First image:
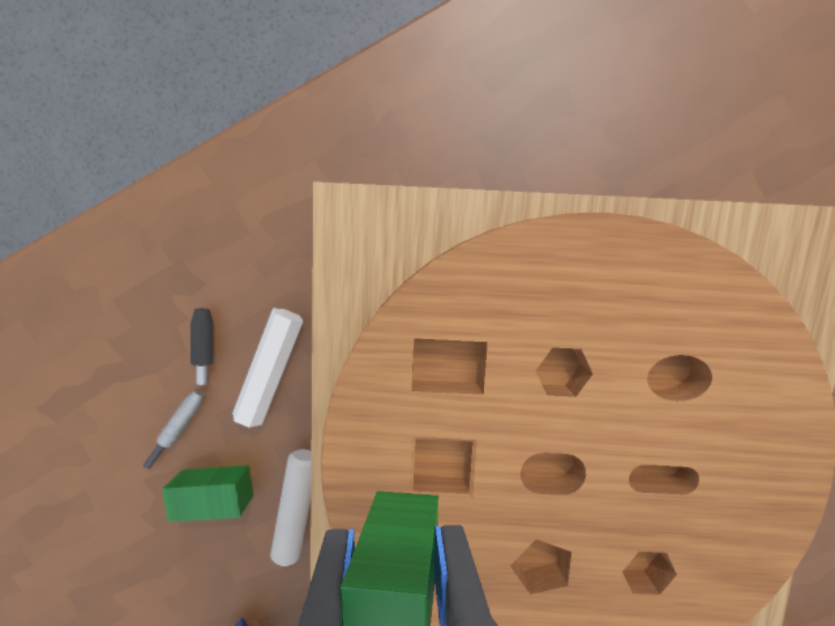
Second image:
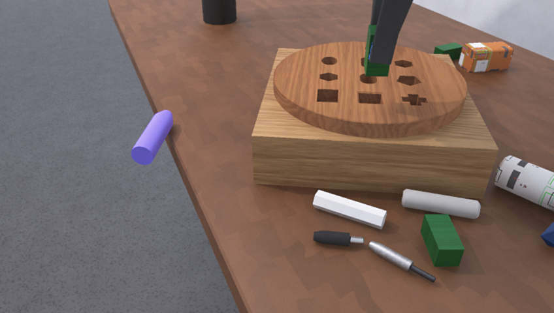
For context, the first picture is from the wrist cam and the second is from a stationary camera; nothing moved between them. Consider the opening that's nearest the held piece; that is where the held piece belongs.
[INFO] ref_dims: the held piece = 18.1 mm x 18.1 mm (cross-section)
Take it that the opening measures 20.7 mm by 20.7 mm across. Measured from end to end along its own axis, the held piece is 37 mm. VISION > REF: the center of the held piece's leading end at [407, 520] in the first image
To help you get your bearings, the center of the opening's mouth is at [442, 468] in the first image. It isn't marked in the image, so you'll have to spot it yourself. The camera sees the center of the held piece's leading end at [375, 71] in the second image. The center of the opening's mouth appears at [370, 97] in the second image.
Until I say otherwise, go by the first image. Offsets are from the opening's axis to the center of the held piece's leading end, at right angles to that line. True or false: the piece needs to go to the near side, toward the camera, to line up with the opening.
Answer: False
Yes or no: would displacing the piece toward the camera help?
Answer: No
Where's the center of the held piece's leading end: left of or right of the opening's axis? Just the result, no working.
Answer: left
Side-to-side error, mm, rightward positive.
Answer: -11.6 mm
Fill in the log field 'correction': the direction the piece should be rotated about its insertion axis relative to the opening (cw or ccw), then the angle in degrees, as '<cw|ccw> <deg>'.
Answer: cw 2.7
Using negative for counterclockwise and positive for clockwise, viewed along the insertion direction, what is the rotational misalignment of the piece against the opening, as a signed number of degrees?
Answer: -2.7°
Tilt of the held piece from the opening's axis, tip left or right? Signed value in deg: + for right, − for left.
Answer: 6.0
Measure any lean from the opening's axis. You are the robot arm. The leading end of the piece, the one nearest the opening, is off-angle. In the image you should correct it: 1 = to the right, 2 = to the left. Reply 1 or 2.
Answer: 2
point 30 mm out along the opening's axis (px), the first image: [447, 521]
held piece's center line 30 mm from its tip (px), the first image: [388, 604]
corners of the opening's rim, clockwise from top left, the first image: [415, 440], [473, 443], [469, 496], [412, 493]
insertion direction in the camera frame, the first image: [0.01, -0.17, 0.99]
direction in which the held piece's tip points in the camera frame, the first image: [0.12, -0.16, 0.98]
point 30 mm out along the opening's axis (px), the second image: [374, 66]
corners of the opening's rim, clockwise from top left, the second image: [358, 91], [381, 92], [383, 103], [359, 102]
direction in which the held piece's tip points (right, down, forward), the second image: [0.02, 0.76, 0.65]
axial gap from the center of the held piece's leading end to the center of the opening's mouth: 30.6 mm
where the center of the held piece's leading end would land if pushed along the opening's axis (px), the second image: [371, 103]
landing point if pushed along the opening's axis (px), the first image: [410, 466]
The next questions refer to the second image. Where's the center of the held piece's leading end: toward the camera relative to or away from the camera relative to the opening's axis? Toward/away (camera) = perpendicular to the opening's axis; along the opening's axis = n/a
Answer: toward
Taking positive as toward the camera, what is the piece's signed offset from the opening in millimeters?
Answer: +11.5 mm
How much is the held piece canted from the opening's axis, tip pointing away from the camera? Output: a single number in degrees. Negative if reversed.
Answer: 6.0
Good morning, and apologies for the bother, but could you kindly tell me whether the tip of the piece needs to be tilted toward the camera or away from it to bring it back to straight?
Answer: Toward
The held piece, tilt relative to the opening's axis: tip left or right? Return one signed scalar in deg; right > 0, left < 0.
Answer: -0.6
